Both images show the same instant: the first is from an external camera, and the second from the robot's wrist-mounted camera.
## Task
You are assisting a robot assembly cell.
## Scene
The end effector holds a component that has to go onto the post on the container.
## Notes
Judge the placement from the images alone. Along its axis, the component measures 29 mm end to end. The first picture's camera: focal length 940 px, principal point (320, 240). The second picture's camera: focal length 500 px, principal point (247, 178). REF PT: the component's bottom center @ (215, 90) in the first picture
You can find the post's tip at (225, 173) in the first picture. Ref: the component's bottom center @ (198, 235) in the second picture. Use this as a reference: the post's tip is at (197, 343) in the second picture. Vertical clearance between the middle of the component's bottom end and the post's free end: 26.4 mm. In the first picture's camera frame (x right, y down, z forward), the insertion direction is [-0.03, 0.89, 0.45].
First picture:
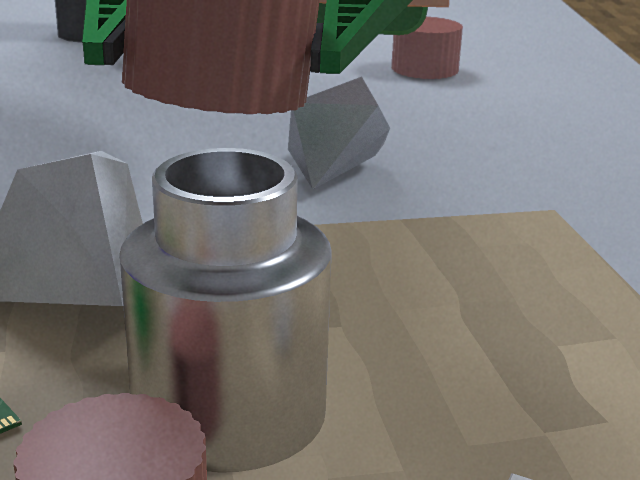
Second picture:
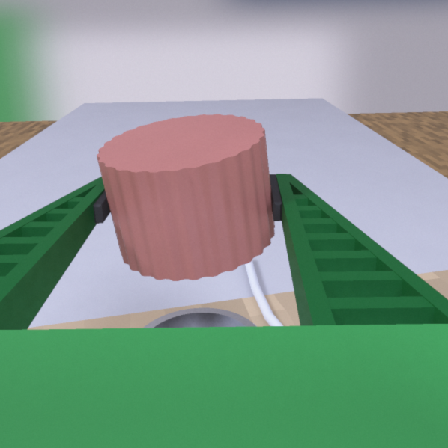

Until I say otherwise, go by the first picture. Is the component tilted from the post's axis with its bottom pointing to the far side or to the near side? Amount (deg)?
5.2 degrees to the near side
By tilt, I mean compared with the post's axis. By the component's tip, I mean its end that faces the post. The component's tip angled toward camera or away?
toward
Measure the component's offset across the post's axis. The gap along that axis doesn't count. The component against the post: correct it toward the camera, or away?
away
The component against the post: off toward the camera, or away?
toward the camera
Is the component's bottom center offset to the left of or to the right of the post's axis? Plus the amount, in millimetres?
2.0 mm left
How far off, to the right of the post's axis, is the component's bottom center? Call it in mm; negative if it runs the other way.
-2.0
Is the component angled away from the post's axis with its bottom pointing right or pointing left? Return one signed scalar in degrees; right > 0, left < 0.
-6.7
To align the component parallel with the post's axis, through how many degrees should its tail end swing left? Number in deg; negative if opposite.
6.7
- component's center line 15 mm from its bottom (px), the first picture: (221, 26)
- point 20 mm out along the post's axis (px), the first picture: (223, 99)
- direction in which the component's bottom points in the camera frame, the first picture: [-0.13, 0.93, 0.35]
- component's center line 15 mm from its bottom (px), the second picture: (190, 187)
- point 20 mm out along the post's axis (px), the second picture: (194, 278)
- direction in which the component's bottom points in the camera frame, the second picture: [0.11, 0.91, 0.40]
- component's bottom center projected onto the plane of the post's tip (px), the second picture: (201, 317)
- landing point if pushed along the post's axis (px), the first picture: (217, 192)
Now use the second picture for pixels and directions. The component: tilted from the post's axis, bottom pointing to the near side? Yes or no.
no
